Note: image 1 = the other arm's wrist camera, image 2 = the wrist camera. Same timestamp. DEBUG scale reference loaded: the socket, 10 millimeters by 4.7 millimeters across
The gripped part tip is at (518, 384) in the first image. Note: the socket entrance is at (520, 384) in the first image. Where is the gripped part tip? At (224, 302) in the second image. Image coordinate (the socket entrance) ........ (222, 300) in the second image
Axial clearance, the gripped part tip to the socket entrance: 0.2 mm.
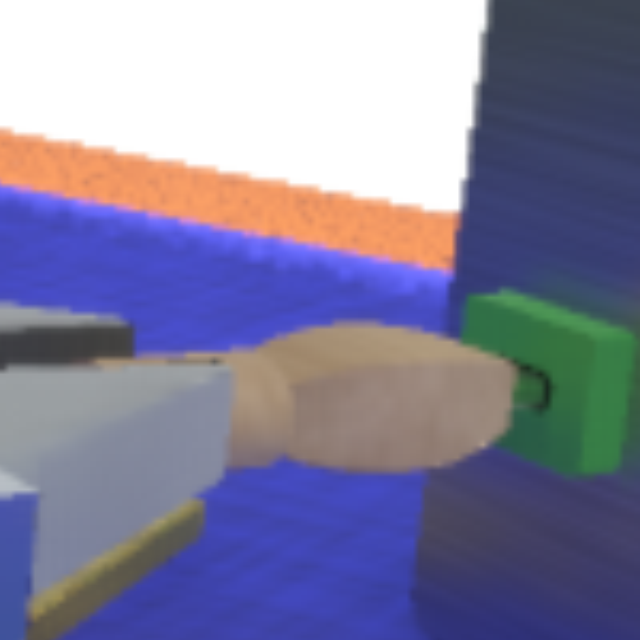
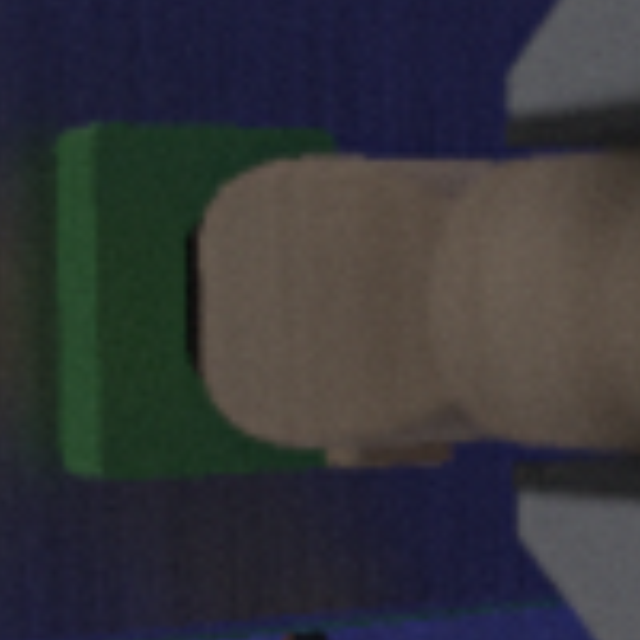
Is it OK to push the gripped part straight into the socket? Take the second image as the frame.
Yes. It's lined up and straight, so slide it straight in.

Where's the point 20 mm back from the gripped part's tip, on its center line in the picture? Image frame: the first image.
(378, 396)

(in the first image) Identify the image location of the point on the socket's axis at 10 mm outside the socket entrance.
(453, 390)

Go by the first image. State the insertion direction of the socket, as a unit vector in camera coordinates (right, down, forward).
[0.75, -0.02, 0.66]

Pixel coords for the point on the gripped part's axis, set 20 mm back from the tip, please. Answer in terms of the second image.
(377, 301)

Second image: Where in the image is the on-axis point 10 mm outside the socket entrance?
(293, 298)

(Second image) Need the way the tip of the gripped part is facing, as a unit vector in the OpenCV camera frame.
[-0.59, -0.01, 0.81]

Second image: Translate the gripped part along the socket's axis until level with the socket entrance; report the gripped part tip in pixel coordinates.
(222, 302)

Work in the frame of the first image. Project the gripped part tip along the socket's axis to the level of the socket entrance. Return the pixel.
(520, 384)
